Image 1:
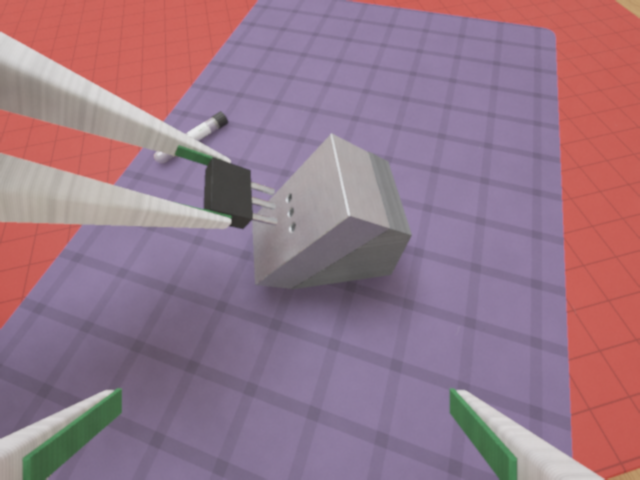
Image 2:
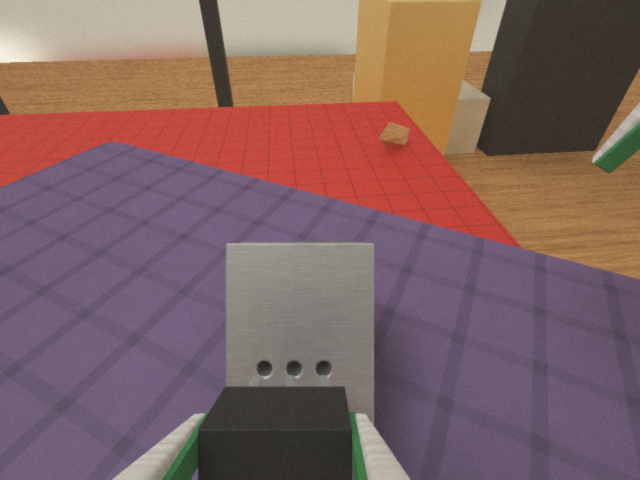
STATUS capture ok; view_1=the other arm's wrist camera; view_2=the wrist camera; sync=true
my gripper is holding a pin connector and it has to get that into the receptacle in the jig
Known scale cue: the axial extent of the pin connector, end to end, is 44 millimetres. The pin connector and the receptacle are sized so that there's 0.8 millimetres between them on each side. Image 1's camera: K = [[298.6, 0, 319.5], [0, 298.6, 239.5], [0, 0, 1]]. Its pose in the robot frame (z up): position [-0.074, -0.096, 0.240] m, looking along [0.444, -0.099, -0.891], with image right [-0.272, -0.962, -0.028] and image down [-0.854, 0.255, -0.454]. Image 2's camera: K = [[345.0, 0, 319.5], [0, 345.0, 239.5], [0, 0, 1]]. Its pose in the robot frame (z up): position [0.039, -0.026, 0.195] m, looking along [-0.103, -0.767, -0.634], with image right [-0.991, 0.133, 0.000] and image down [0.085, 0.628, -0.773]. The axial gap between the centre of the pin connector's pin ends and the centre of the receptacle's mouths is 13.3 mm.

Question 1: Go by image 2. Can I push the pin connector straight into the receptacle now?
Yes. It's lined up and straight, so guide it straight in.
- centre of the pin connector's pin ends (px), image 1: (274, 206)
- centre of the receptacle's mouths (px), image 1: (290, 212)
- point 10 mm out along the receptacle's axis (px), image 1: (278, 208)
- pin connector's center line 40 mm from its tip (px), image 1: (214, 189)
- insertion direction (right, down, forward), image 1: [0.78, 0.18, 0.59]
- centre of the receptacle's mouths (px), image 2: (293, 369)
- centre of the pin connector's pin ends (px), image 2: (290, 381)
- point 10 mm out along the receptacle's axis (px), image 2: (291, 379)
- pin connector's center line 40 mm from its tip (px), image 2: (276, 447)
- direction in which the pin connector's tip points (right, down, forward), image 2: [0.00, 0.00, 1.00]
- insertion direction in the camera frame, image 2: [0.00, 0.00, 1.00]
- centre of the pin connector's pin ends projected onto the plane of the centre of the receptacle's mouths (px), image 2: (293, 367)
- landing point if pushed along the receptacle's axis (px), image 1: (291, 211)
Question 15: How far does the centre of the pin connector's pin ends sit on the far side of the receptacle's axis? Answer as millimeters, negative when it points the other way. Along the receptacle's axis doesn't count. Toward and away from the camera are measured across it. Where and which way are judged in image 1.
-0.3
